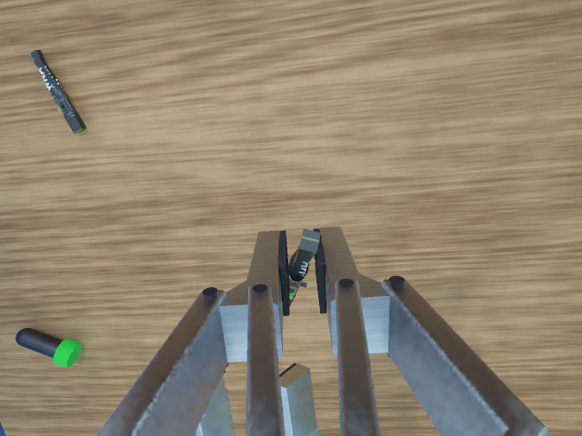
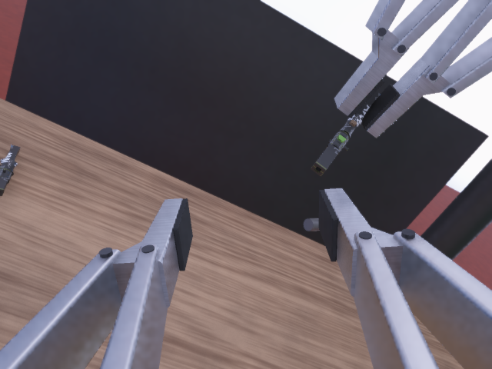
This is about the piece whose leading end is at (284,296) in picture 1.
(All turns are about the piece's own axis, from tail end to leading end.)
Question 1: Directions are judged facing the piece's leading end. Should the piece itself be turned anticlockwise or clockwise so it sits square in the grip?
clockwise

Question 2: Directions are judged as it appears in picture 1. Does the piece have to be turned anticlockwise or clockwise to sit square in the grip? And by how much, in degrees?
anticlockwise, 15.1 degrees

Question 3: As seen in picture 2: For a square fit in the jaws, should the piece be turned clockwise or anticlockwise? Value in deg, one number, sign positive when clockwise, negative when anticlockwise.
+15.1

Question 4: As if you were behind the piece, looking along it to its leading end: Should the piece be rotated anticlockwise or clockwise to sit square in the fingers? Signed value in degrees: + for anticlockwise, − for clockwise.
+15.1
